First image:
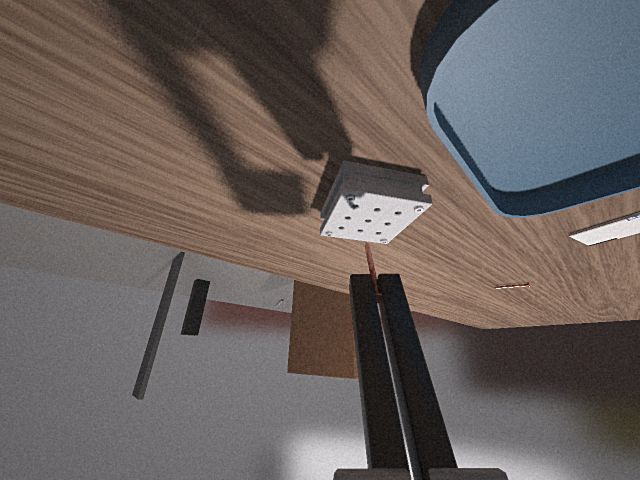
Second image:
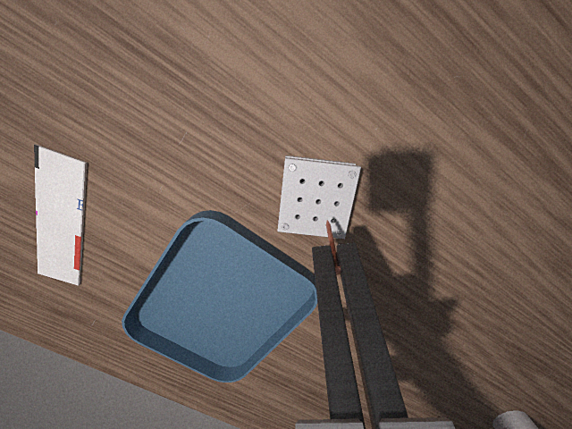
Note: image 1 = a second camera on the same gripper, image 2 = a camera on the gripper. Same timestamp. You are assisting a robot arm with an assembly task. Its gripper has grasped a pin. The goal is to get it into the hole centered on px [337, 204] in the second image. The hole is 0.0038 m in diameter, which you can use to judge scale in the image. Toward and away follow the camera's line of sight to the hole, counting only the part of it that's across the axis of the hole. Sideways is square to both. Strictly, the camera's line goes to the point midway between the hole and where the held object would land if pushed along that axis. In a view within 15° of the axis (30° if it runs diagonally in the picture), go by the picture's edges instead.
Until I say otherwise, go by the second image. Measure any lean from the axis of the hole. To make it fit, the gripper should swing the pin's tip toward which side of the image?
Left
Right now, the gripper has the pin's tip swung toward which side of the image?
Right
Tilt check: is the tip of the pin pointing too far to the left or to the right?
right
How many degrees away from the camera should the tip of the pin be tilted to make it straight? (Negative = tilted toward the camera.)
19.7°
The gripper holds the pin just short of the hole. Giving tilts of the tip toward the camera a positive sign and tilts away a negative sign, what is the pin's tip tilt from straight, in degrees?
+19.7°
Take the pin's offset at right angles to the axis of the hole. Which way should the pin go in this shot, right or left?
It should go right.
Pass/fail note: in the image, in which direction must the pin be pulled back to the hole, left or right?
Right
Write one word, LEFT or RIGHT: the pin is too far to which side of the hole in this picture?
LEFT
